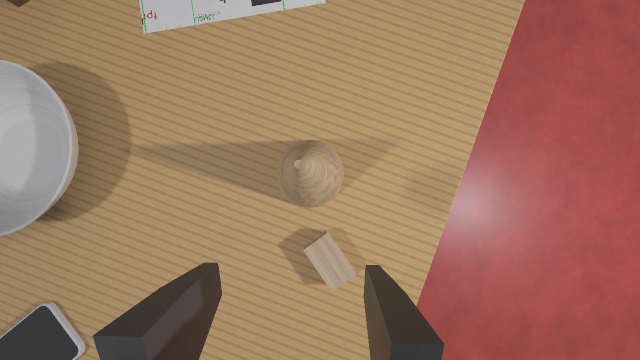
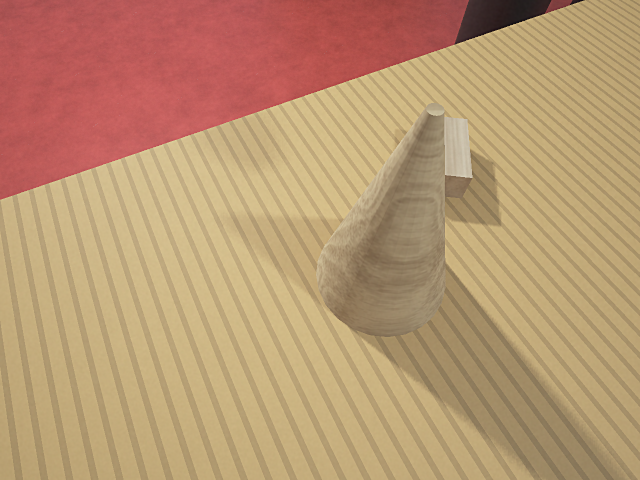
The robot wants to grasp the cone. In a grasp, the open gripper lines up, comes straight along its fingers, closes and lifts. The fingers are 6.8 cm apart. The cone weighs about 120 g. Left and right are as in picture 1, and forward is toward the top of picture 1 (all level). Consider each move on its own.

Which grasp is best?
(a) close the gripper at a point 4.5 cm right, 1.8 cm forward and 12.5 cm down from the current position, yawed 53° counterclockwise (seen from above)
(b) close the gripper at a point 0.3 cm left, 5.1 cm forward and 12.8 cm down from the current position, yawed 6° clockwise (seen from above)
(b)

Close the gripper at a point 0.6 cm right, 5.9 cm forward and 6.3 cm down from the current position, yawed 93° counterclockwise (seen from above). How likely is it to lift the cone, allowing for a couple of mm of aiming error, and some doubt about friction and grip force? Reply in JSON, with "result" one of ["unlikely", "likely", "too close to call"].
{"result": "too close to call"}

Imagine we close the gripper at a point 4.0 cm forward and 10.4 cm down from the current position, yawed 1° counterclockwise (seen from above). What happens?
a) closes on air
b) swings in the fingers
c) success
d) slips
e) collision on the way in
d
